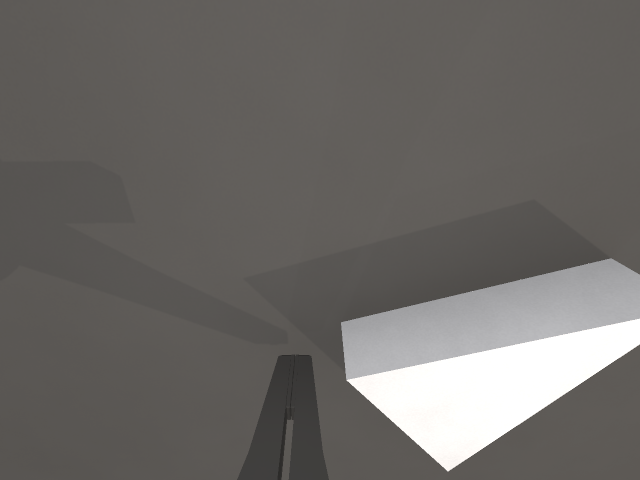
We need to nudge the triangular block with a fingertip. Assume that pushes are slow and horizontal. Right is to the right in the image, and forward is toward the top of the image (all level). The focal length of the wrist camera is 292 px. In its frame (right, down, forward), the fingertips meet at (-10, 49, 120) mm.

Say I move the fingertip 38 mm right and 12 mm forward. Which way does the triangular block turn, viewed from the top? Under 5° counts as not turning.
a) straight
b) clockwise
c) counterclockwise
b

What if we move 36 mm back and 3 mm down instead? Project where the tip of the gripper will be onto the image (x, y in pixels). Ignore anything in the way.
(298, 409)

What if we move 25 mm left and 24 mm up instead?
(216, 419)

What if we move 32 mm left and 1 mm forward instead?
(216, 358)

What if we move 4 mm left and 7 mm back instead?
(287, 371)
